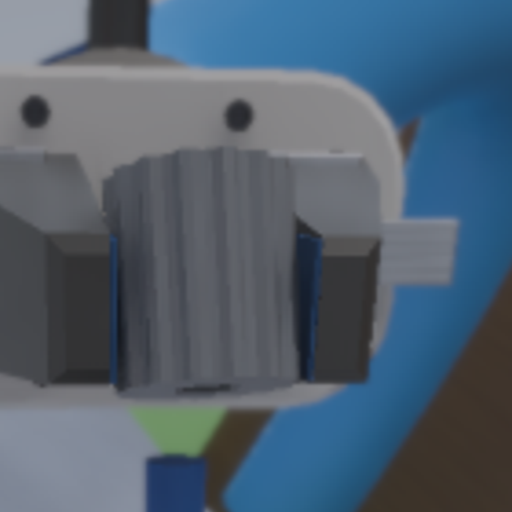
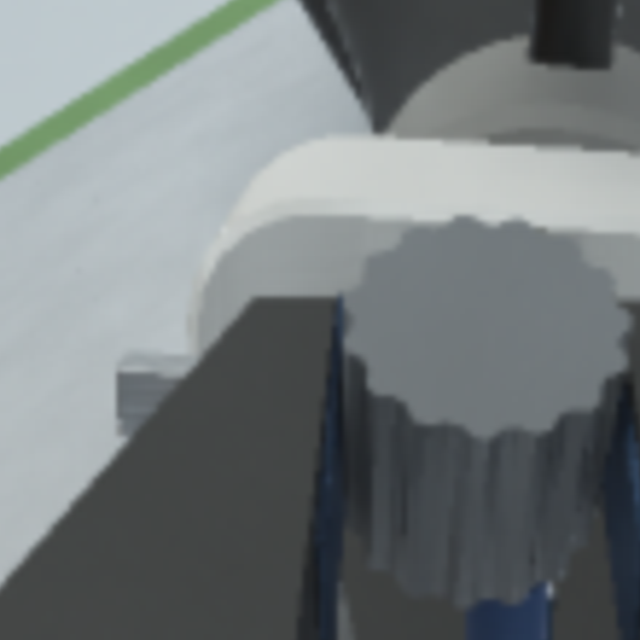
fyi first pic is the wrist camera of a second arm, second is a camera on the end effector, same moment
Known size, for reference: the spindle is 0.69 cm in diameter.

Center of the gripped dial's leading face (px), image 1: (207, 389)
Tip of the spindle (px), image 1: (175, 459)
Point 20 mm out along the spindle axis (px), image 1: (177, 270)
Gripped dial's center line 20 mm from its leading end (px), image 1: (198, 199)
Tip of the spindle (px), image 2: (508, 566)
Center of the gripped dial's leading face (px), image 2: (468, 498)
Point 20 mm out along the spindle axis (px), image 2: (518, 374)
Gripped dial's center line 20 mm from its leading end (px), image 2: (485, 339)
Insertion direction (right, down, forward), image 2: [-0.02, 0.80, 0.59]
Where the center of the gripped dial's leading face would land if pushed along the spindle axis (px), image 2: (466, 567)
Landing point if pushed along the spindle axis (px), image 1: (206, 458)
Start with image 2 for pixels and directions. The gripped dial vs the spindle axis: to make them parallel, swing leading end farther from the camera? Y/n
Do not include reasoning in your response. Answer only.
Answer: No
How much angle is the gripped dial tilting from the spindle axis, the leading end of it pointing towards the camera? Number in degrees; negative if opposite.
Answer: -14
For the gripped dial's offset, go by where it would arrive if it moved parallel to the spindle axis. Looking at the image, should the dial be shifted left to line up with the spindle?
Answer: No
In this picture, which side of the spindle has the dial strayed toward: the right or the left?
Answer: It has strayed toward the left.
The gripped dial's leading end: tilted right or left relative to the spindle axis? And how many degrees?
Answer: Left, 3°
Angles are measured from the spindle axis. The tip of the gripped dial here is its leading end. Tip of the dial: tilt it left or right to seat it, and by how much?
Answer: Right by 3°
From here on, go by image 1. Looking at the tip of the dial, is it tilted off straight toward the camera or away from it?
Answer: Toward
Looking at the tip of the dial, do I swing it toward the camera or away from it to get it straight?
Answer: Away
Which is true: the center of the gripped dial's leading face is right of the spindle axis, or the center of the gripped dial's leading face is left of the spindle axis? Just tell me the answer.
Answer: Right
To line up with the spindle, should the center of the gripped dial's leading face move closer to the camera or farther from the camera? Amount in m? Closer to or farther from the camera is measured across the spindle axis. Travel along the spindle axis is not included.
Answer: Closer, 0.0007 m
